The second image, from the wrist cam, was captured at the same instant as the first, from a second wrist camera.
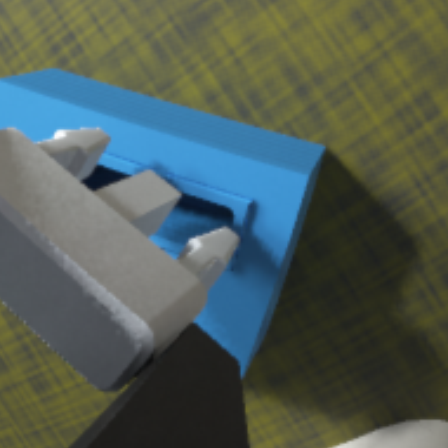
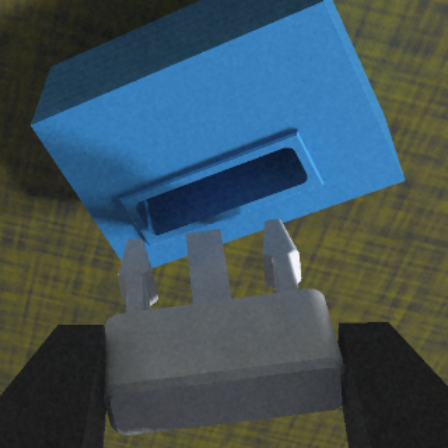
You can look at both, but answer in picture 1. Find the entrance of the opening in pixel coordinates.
(136, 203)
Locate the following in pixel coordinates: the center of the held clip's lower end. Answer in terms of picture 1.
(154, 200)
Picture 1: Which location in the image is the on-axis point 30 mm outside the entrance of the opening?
(52, 261)
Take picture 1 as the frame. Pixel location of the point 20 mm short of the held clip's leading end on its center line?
(87, 232)
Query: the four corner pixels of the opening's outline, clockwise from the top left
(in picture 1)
(56, 149), (236, 209), (222, 258), (46, 195)
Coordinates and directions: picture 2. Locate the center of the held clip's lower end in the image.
(205, 246)
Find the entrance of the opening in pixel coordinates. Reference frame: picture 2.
(219, 192)
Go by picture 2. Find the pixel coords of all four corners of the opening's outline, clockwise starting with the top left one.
(132, 204), (291, 144), (310, 180), (153, 237)
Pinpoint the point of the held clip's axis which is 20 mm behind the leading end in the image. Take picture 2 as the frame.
(215, 323)
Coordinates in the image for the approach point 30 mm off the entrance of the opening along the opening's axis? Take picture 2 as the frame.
(220, 306)
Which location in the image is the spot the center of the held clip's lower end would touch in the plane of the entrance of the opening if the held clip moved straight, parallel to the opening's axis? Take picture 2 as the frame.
(205, 218)
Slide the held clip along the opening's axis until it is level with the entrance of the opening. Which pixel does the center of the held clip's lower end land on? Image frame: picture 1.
(171, 187)
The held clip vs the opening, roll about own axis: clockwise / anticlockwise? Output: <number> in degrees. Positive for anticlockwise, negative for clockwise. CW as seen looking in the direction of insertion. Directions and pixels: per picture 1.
-18
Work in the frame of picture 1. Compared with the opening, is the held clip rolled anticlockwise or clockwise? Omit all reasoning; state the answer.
clockwise
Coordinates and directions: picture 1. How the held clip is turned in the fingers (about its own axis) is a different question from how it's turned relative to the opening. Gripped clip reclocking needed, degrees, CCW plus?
-5°
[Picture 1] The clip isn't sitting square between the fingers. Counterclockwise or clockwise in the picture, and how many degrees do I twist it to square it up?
Clockwise, 5°
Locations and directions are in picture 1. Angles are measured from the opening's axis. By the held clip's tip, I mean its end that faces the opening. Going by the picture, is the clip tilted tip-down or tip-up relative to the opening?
tip-down
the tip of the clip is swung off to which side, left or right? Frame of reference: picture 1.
right
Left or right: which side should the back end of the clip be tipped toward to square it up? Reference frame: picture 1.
Right
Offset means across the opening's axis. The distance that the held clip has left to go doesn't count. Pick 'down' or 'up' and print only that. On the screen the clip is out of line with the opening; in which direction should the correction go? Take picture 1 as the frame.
down
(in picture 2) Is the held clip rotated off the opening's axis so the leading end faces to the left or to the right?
left
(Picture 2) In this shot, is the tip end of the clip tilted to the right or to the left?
It's tilted to the left.
